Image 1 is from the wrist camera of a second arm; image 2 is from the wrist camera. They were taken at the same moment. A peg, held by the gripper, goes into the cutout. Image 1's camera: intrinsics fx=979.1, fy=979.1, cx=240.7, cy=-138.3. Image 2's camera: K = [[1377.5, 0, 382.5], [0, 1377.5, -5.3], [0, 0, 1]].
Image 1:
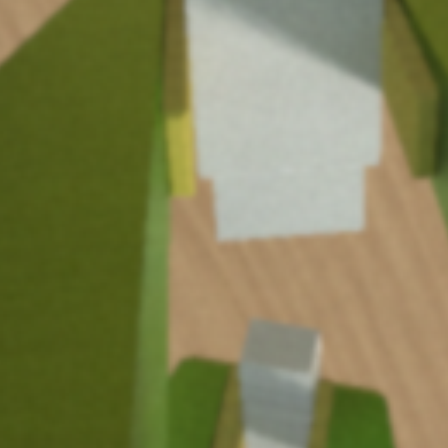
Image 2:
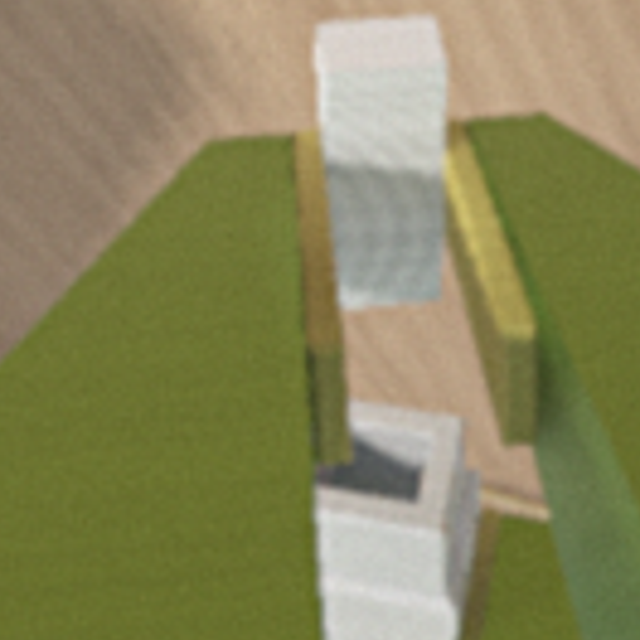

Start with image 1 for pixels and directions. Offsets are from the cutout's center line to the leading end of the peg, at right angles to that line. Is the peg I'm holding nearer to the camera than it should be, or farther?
It's farther than it should be.

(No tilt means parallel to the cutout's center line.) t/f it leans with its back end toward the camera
false

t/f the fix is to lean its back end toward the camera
true

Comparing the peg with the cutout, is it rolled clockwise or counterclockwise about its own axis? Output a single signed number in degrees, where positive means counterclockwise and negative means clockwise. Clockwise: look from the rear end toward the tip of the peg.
18

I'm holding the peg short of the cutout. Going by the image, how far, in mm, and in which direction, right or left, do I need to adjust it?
1.3 mm, right

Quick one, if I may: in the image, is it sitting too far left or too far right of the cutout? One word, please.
left

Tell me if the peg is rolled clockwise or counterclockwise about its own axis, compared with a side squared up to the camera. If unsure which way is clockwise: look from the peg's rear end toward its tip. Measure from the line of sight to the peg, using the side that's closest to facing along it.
Counterclockwise
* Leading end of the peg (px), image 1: (280, 345)
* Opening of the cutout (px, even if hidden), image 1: (284, 195)
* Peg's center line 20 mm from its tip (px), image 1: (284, 439)
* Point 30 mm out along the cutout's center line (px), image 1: (291, 374)
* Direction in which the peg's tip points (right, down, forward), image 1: [-0.05, -0.89, -0.45]
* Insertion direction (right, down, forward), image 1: [-0.04, -0.92, -0.39]
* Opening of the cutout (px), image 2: (373, 459)
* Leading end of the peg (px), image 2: (383, 277)
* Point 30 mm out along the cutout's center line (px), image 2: (366, 252)
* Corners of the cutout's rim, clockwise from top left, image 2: (330, 418), (432, 435), (418, 503), (312, 484)
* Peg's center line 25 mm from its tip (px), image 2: (379, 45)
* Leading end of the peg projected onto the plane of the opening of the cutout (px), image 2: (387, 452)
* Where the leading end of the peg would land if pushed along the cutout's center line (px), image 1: (274, 190)

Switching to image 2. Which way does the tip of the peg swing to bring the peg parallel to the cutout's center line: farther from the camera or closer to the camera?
Farther

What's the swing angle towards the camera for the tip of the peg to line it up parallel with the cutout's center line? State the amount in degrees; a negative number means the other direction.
-4
